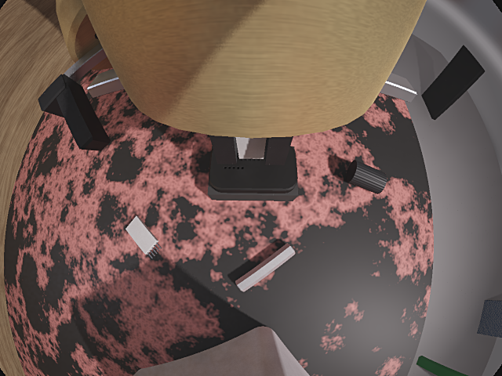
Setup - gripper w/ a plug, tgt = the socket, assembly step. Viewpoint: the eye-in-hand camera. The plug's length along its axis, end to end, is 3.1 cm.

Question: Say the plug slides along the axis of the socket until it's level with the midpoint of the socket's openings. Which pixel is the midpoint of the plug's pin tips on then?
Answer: [251, 160]
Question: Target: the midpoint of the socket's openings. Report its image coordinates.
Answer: [233, 167]
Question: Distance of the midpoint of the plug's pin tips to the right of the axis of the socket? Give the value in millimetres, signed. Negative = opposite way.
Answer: 11
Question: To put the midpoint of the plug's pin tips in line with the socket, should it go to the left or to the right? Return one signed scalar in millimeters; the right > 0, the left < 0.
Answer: -11
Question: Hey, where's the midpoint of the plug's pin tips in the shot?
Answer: [251, 160]
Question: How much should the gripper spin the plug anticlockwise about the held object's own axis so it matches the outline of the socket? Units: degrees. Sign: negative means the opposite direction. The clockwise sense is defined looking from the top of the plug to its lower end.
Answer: 0
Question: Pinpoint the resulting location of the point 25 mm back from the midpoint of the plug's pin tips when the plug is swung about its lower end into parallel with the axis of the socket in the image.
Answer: [251, 137]
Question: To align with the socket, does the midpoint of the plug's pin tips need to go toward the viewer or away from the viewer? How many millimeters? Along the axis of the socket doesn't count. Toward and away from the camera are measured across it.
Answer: Toward, 4 mm
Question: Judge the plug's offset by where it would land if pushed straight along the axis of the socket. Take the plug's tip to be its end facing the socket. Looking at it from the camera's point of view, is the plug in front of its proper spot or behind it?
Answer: behind
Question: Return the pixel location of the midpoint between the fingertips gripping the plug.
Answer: [251, 146]
